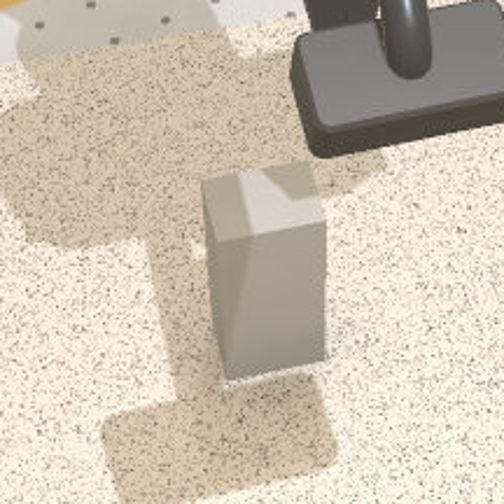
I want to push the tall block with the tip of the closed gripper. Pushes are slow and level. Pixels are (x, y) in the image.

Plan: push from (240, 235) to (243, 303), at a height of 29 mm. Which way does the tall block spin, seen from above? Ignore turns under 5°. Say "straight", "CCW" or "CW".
CCW
